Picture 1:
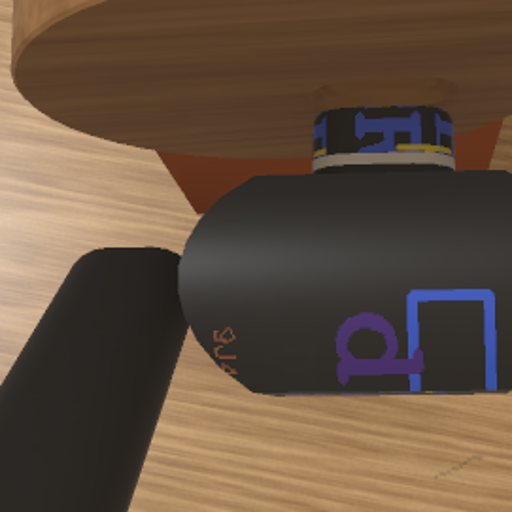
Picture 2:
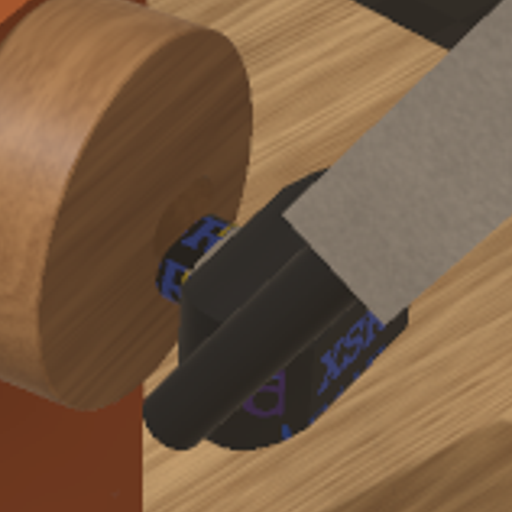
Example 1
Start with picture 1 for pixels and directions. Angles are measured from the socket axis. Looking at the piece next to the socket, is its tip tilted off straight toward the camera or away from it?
Its tip is tilted off toward the camera.

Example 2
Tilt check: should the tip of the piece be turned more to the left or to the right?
left

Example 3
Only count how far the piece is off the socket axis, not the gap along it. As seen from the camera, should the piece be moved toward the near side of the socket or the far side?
near

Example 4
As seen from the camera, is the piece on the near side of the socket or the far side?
far

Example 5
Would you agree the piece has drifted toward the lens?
No
